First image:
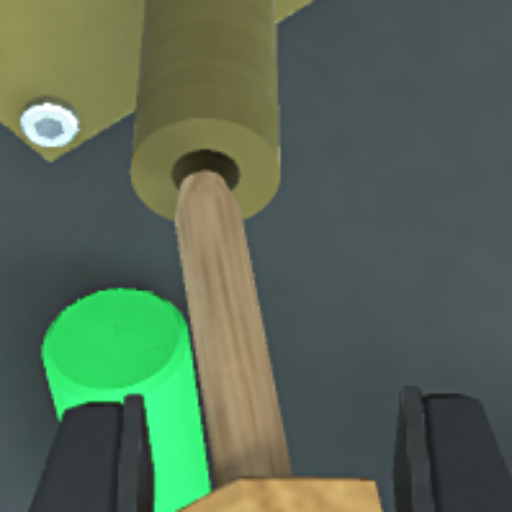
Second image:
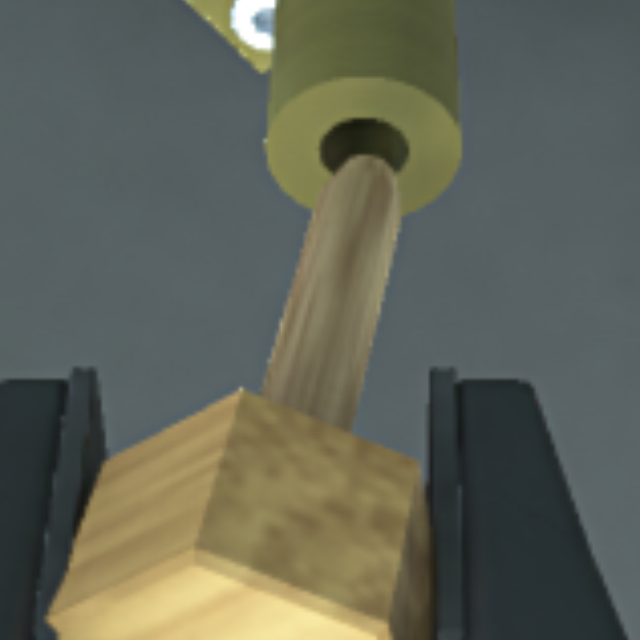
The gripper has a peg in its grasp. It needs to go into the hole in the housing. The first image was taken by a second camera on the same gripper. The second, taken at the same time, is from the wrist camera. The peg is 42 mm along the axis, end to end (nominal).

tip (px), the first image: [202, 185]
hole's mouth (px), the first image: [205, 174]
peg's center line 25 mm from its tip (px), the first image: [251, 460]
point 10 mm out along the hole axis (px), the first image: [203, 263]
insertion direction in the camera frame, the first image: [-0.03, -0.70, 0.71]
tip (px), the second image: [367, 178]
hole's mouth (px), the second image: [363, 151]
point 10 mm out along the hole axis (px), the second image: [363, 265]
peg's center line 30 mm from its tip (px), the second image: [277, 520]
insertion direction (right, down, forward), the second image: [0.00, -0.66, 0.75]
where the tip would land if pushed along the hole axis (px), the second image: [367, 158]
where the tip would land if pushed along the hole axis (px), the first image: [202, 169]

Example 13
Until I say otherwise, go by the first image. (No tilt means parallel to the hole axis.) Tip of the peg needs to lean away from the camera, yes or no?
Yes

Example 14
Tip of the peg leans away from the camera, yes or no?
No

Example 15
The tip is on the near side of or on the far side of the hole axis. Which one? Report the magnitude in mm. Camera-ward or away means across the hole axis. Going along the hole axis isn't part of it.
near side, 0.6 mm

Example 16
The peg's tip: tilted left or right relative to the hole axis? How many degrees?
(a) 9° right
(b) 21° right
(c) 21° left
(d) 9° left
d
